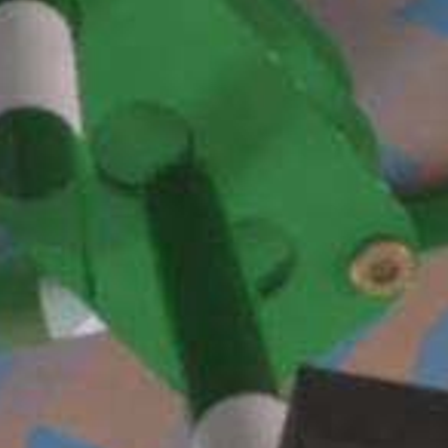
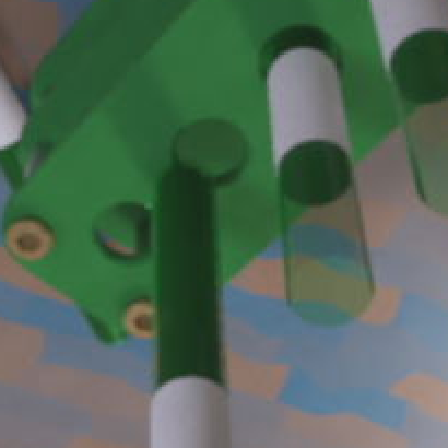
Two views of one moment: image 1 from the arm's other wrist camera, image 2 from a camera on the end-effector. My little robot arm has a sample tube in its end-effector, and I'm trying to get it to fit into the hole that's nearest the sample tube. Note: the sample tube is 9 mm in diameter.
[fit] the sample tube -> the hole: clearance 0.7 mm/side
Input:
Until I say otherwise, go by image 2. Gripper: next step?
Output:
Move the sample tube 3.8 mm to the right and 4.8 mm toward the viewer. Then guide it straight in.
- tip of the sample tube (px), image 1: [179, 189]
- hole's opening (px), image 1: [140, 149]
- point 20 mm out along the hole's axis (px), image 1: [155, 244]
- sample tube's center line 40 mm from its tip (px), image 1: [234, 394]
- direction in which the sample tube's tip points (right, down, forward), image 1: [-0.18, -0.51, 0.84]
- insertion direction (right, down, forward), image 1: [-0.15, -0.53, 0.84]
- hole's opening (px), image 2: [211, 153]
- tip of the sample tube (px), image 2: [183, 184]
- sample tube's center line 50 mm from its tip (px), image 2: [191, 424]
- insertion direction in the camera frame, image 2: [0.00, -0.63, 0.78]
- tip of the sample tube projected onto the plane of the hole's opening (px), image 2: [183, 182]
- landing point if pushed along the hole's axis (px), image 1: [179, 188]
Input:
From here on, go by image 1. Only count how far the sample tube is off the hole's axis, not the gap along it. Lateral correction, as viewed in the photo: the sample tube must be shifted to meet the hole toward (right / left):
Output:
Left
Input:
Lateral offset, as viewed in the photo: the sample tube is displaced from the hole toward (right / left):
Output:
Right
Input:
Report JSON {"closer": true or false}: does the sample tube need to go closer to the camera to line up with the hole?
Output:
{"closer": true}
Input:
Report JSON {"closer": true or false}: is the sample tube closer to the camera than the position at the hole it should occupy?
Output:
{"closer": false}
